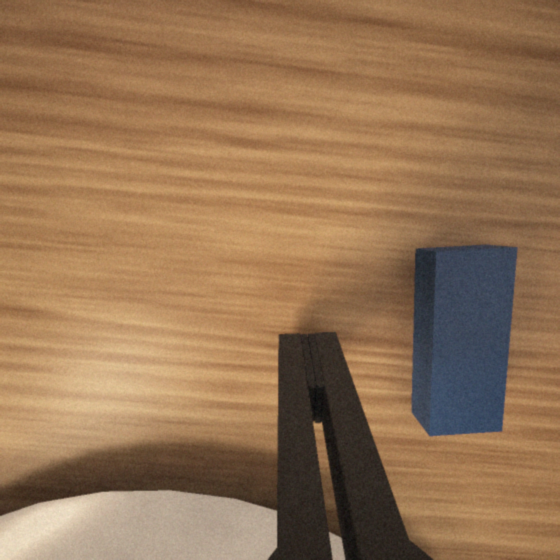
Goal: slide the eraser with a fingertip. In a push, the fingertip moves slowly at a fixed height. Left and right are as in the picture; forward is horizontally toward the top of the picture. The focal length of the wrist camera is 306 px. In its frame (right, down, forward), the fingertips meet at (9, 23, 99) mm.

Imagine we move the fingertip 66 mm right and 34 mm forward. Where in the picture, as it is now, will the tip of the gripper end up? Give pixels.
(520, 246)

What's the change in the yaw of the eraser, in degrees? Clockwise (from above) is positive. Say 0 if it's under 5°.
48
